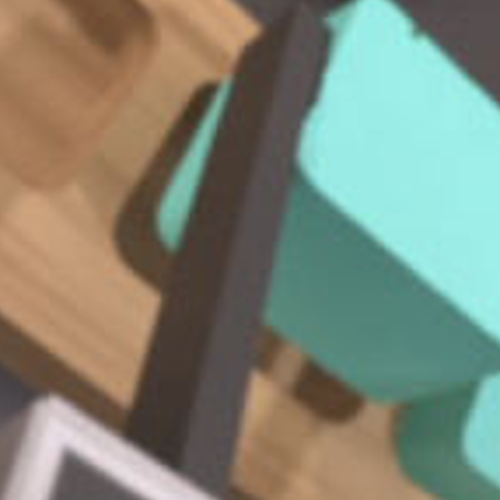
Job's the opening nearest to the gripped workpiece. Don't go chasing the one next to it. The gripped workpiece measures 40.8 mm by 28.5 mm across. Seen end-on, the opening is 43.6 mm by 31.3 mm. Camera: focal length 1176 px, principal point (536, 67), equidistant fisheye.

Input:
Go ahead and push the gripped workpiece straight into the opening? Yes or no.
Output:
No. Tilt the gripped workpiece's tail end 2.7° down in the image and 4.6° toward the camera, pivoting on its leading end. Then slide it straight in.
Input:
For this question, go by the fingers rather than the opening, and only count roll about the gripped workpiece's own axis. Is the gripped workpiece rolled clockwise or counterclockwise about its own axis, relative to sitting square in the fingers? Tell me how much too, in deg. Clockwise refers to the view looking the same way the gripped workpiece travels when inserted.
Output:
Counterclockwise, 0.1°
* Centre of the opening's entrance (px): (277, 253)
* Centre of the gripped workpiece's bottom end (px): (310, 241)
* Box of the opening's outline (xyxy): [98, 64, 425, 439]
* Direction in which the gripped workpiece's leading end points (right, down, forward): [-0.76, 0.36, 0.54]
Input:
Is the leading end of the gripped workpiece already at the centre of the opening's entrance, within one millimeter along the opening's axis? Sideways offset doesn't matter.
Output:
No
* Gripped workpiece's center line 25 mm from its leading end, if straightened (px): (442, 196)
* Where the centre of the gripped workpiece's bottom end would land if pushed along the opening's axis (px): (275, 252)
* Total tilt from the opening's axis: 5.3°
